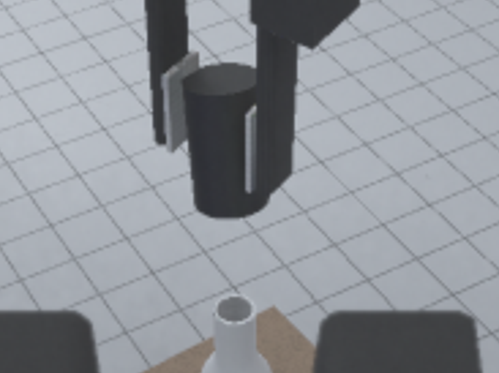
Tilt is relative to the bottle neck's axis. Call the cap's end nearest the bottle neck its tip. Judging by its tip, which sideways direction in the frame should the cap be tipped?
Left
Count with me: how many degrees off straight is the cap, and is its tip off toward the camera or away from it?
12 degrees, toward the camera.
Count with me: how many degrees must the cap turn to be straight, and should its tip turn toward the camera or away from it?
12 degrees, away from the camera.
